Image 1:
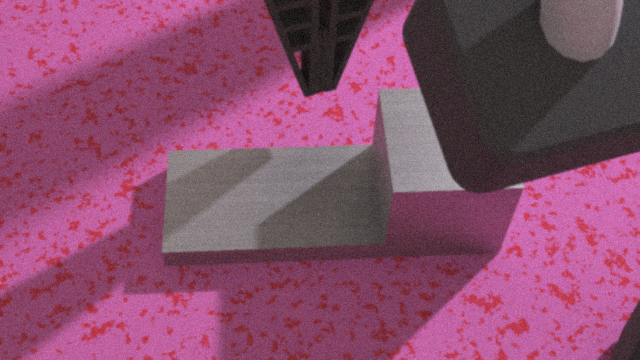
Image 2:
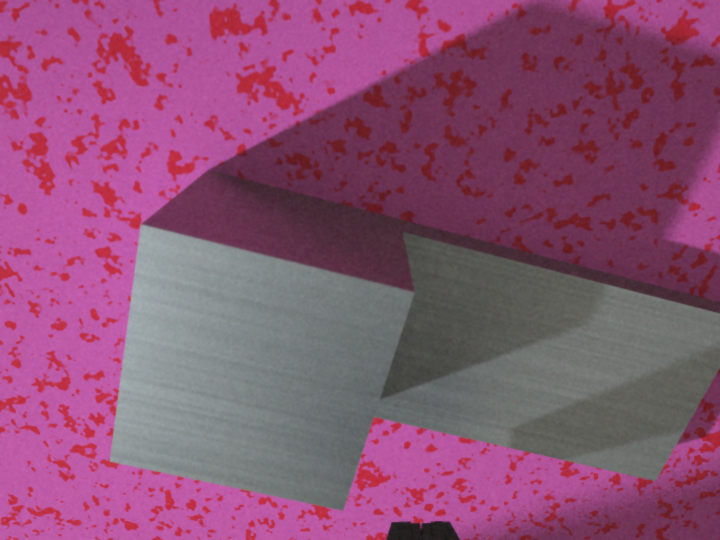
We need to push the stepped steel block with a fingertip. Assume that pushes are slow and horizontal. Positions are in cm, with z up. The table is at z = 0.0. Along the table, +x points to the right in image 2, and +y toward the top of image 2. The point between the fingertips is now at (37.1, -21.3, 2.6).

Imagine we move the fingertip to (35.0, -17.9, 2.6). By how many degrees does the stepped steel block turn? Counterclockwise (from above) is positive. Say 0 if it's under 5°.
-16
